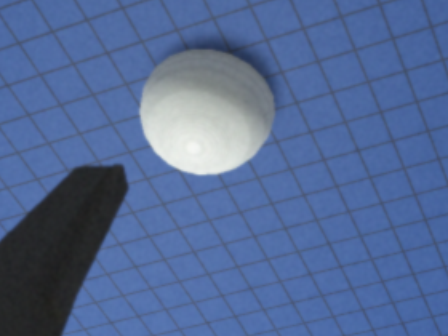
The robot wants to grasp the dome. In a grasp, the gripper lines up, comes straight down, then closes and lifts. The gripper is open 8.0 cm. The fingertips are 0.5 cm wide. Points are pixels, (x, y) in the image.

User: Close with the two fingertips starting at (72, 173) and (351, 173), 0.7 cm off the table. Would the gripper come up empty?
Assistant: Yes
